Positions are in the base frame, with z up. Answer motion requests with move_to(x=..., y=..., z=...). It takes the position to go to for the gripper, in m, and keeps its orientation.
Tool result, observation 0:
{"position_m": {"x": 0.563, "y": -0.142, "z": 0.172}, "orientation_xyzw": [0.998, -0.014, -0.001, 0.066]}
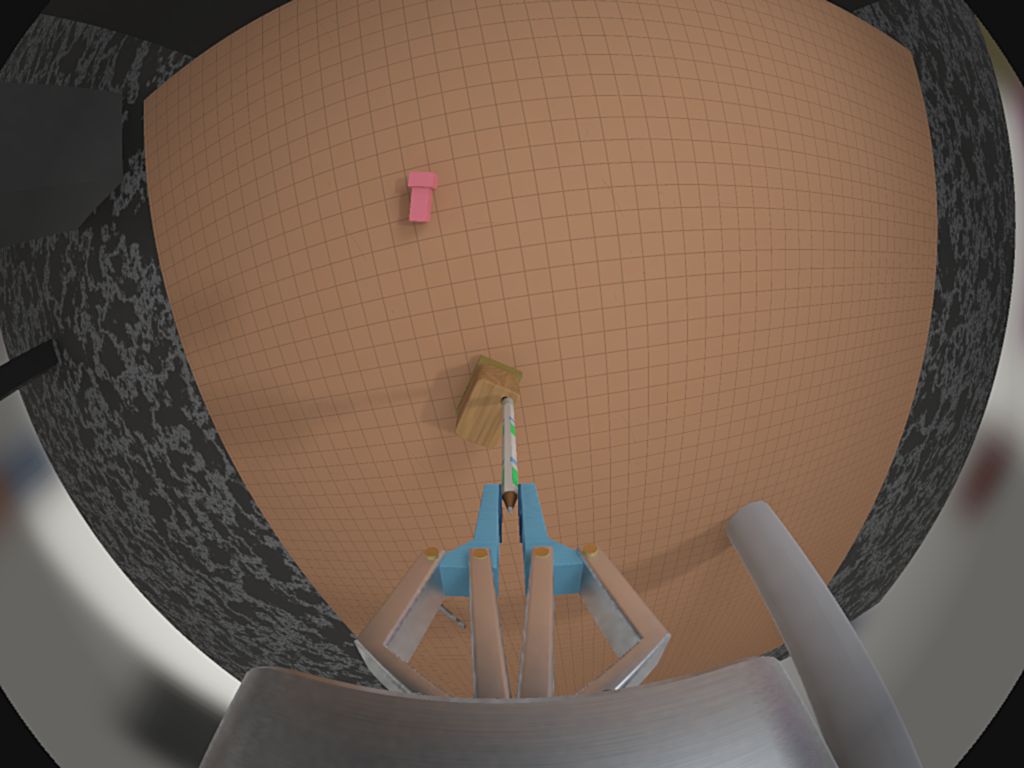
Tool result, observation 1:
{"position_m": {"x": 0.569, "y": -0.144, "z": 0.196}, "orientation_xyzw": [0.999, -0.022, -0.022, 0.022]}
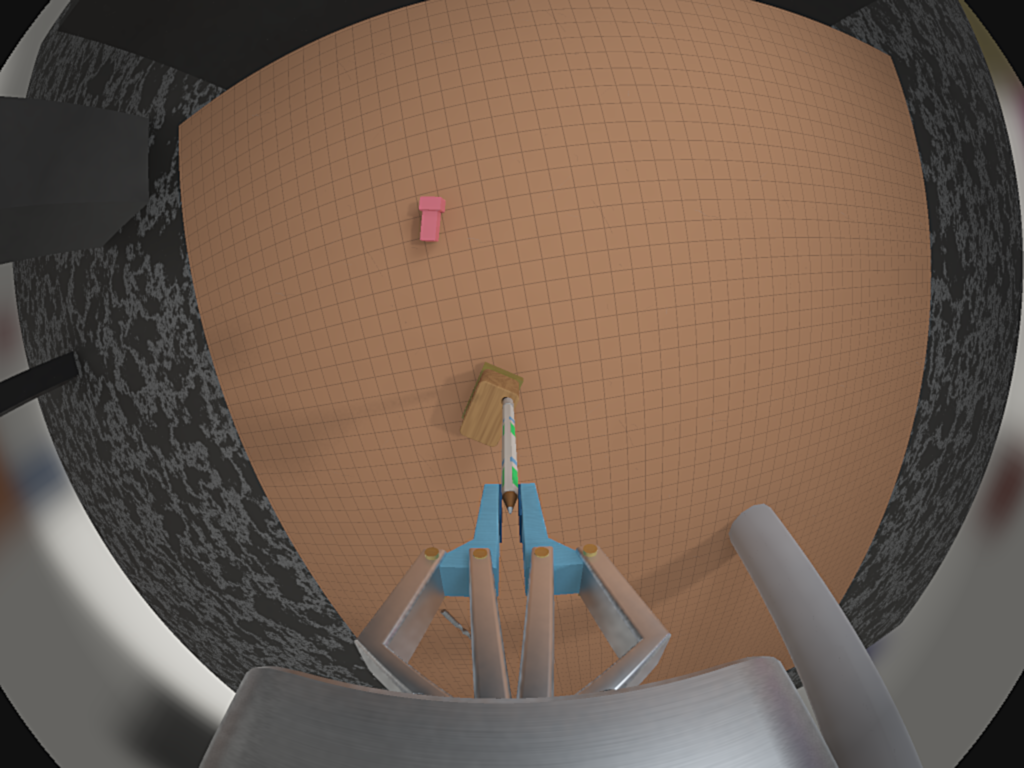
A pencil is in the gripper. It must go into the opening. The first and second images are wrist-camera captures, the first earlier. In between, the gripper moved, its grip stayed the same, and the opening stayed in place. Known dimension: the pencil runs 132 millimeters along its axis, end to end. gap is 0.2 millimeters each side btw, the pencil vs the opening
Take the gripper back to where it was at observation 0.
move_to(x=0.563, y=-0.142, z=0.172)
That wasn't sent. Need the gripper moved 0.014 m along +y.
move_to(x=0.569, y=-0.130, z=0.196)
